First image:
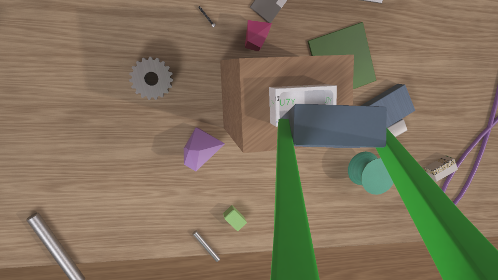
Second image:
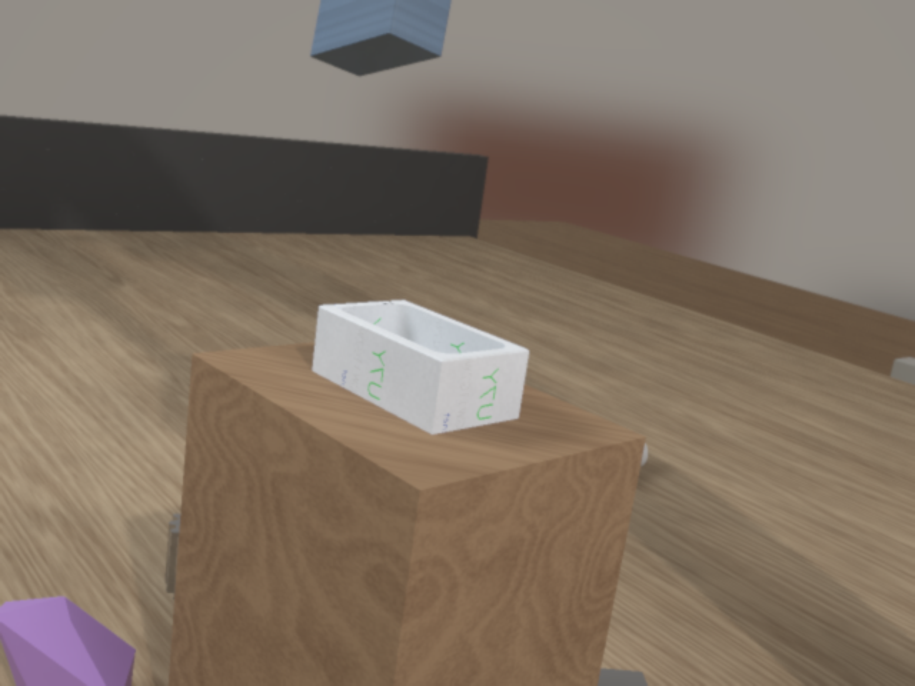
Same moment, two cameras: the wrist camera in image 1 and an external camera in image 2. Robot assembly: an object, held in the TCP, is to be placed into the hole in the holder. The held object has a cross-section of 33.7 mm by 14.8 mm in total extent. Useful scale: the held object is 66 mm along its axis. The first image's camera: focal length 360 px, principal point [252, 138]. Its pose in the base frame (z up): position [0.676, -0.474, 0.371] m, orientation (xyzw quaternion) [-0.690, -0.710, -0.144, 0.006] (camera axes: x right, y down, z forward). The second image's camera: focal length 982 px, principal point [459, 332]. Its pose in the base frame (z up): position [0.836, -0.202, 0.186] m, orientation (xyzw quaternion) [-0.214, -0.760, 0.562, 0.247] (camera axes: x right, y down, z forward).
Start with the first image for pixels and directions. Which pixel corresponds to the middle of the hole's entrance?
[306, 105]
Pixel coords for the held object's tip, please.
[309, 133]
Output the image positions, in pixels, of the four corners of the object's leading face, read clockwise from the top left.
[279, 118], [341, 120], [340, 147], [278, 145]
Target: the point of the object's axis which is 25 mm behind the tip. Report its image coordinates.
[318, 131]
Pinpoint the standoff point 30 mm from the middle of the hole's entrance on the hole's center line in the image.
[323, 111]
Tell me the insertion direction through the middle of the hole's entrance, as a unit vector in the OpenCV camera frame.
[-0.21, -0.20, 0.96]
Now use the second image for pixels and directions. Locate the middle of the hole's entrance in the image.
[421, 326]
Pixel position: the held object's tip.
[373, 56]
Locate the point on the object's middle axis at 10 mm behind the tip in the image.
[380, 14]
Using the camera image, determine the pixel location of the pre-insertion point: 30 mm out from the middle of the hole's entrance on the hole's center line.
[437, 200]
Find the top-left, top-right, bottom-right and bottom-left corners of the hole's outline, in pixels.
[334, 307], [402, 302], [513, 347], [443, 355]
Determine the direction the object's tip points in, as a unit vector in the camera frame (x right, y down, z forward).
[-0.17, 0.98, -0.05]
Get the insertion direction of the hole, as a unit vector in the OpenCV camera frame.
[-0.14, 0.96, 0.25]
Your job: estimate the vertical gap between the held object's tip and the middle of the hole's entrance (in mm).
59.7 mm
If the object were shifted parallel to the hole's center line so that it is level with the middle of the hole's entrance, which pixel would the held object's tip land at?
[345, 306]
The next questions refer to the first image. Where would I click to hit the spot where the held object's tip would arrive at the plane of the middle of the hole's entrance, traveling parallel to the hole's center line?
[279, 117]
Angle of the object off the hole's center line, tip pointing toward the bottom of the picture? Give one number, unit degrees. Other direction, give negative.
8
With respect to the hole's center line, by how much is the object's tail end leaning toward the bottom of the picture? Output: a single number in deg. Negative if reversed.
-8
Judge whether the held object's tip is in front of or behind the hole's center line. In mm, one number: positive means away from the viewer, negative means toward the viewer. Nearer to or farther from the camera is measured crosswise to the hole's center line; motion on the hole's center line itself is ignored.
-15.8
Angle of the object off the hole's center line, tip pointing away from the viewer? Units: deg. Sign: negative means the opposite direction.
16
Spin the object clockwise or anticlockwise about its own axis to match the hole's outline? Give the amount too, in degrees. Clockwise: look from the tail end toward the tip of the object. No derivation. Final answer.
Anticlockwise, 5 degrees
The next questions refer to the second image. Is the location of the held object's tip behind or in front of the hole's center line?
Behind
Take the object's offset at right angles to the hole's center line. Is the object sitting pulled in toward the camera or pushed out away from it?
Pushed out away from the camera, 11.1 mm.
